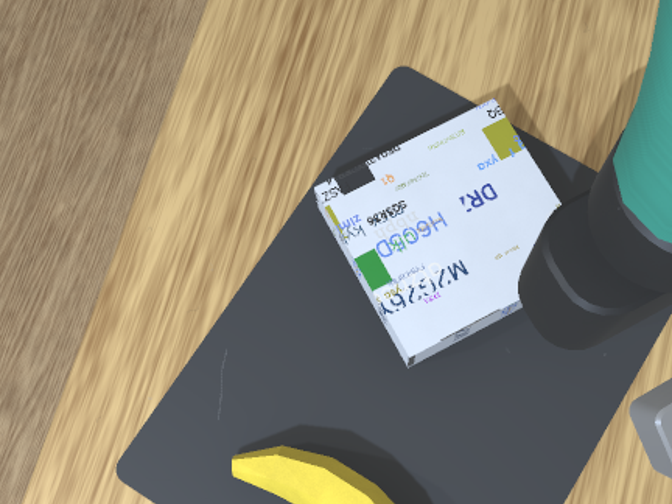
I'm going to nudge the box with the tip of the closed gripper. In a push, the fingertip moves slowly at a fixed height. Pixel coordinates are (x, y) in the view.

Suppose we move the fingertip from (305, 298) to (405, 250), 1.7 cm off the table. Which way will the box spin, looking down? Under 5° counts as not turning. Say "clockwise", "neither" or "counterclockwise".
neither

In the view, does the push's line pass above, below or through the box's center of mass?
Through it

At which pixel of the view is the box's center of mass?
(451, 231)

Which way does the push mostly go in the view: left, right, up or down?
right
